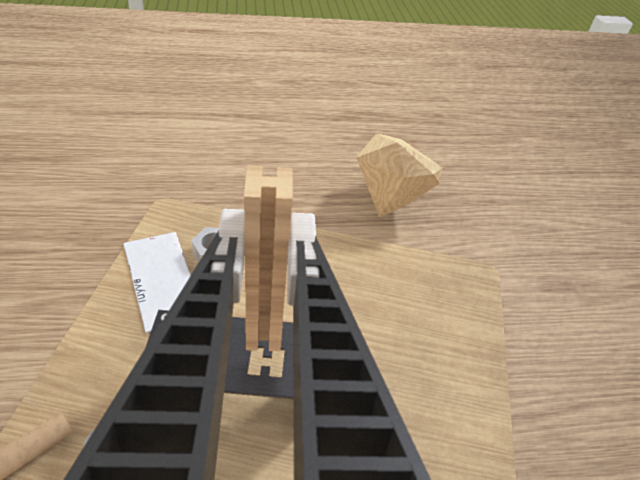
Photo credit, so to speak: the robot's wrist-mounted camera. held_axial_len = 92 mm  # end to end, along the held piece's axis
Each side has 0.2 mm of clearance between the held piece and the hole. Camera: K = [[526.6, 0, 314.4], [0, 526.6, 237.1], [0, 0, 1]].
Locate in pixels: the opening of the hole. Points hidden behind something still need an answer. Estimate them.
x=266, y=360

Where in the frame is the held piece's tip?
x=263, y=335

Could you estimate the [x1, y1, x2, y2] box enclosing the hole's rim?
[247, 345, 284, 376]

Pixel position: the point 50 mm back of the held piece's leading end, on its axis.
x=266, y=264

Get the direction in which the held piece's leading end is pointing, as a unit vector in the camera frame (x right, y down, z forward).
[-0.09, 0.68, 0.73]

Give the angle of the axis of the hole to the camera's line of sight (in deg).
33°

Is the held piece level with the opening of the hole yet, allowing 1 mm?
no

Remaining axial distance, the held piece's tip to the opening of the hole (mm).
15.7 mm

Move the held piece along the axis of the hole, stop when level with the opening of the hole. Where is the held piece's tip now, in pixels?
x=263, y=355

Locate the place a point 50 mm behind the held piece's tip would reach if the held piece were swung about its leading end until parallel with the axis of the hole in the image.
x=267, y=259

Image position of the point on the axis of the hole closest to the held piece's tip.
x=267, y=341

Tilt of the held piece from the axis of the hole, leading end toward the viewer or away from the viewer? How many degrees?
away, 3°

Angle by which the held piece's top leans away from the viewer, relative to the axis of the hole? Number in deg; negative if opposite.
-3

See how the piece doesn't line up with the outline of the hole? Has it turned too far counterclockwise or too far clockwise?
counterclockwise

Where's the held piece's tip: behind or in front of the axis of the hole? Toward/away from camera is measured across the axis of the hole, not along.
behind

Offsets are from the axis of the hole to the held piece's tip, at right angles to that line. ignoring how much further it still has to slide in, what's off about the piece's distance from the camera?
it's too far

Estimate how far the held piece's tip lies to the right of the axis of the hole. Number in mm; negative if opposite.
-1.7

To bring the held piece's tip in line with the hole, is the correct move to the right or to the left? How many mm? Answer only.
right, 1.7 mm
